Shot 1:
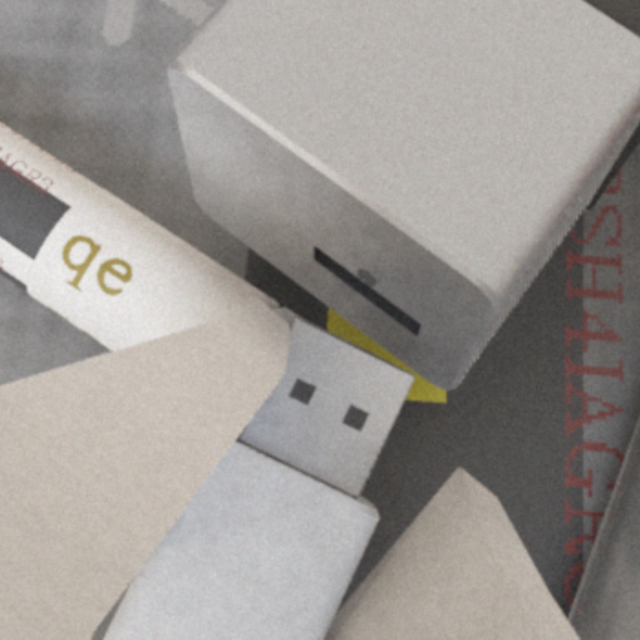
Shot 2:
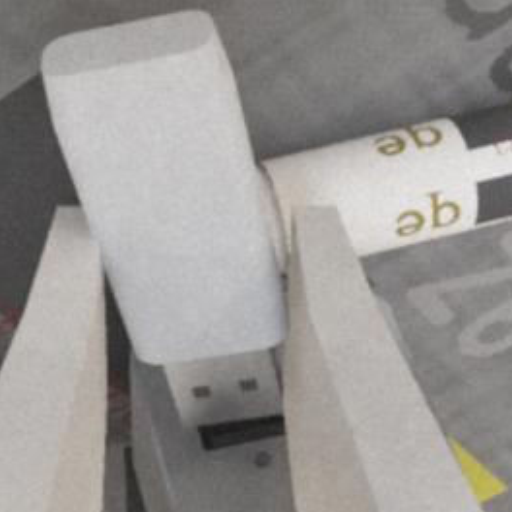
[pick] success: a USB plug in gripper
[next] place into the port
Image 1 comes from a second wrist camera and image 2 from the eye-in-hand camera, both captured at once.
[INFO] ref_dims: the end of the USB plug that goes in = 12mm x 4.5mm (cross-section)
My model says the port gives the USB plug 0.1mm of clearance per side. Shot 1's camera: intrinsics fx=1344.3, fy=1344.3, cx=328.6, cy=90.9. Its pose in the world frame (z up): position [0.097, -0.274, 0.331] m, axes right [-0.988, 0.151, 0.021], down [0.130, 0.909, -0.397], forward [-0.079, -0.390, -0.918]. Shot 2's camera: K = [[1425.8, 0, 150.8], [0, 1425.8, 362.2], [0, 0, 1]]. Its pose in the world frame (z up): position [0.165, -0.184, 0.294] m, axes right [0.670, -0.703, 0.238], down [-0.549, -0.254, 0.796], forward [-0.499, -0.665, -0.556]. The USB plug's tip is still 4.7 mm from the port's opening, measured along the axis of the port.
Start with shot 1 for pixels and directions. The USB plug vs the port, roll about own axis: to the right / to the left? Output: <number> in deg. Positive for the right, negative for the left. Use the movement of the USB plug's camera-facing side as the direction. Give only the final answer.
13.8
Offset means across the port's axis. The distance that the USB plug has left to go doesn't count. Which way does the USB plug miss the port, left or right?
right
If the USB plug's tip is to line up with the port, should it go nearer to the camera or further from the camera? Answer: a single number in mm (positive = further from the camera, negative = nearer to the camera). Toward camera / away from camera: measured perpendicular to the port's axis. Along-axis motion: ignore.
0.4
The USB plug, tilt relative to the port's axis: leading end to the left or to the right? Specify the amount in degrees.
left, 12.0°
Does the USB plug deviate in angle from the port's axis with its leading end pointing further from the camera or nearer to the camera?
nearer
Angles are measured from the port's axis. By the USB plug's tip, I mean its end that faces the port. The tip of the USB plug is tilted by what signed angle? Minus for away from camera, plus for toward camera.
+10.8°
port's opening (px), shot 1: [365, 291]
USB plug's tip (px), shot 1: [353, 344]
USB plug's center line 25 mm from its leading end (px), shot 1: [229, 605]
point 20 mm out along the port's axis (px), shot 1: [229, 467]
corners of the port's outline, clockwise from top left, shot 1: [313, 244], [421, 324], [417, 336], [313, 259]
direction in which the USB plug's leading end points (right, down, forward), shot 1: [0.44, -0.88, 0.17]
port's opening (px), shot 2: [249, 424]
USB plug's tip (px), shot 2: [234, 407]
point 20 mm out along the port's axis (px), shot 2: [259, 322]
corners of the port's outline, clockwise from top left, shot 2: [194, 418], [294, 397], [305, 430], [204, 451]
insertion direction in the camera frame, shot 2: [0.01, 0.57, 0.82]
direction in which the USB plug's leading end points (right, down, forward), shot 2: [0.24, 0.68, 0.70]
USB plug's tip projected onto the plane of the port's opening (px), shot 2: [233, 429]
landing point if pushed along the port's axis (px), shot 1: [384, 304]
